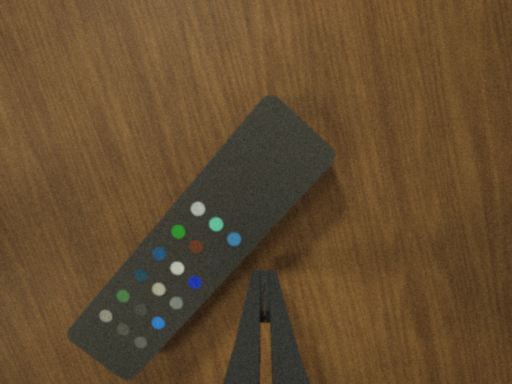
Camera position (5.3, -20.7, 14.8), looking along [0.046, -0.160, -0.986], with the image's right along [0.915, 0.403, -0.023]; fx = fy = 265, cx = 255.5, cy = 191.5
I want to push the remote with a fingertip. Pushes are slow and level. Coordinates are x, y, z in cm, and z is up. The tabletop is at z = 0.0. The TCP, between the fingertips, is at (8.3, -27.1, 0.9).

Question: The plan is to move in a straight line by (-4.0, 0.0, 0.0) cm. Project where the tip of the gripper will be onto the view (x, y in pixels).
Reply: (197, 246)

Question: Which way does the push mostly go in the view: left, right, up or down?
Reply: left

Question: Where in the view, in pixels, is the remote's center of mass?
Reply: (196, 245)

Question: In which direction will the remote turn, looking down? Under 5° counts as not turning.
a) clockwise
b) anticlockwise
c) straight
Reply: c

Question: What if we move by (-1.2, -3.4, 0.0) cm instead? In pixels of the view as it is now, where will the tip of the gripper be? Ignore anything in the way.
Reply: (220, 317)

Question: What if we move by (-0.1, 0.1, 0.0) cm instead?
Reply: (263, 273)

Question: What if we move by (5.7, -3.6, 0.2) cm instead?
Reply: (328, 366)

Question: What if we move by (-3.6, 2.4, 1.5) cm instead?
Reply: (217, 218)

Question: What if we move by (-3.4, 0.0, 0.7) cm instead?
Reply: (205, 256)
